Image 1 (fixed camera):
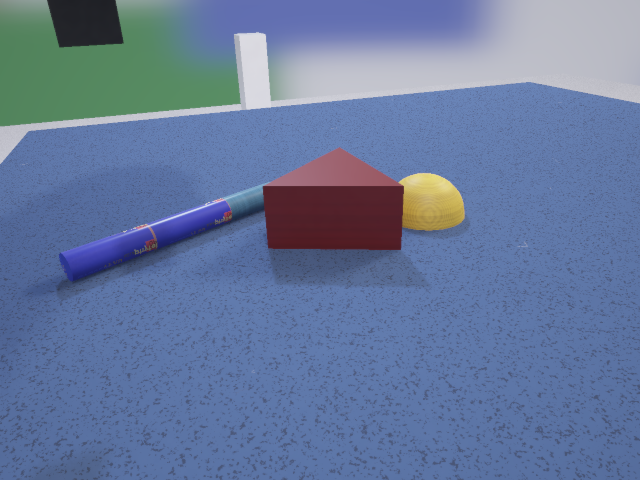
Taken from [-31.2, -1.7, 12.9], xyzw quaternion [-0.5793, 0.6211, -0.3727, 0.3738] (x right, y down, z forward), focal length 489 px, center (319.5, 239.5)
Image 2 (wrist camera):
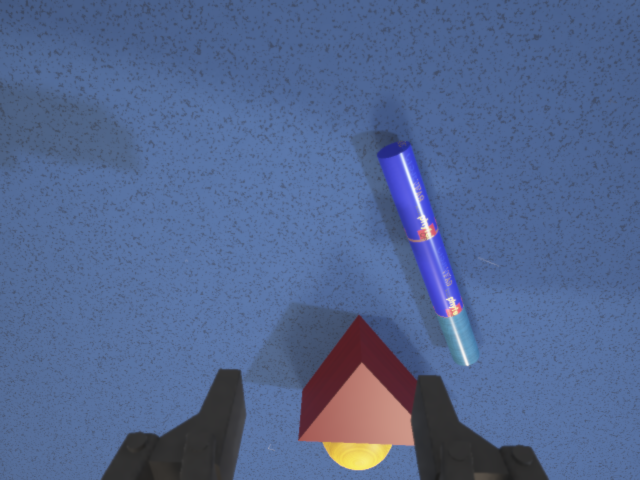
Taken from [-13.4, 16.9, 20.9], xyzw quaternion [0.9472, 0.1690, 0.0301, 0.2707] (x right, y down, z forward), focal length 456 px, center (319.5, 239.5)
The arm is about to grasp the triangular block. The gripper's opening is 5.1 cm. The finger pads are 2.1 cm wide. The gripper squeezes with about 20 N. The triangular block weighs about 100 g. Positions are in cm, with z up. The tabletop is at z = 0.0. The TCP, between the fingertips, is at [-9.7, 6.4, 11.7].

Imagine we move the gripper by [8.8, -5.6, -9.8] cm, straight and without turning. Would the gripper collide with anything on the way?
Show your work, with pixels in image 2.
Path of the gripper's tip: [328, 396] to [442, 357]
Height above the table: 11.7 cm to 1.9 cm
After 11.6 cm, a finger hits the triangular block at [367, 373].
Answer: Yes
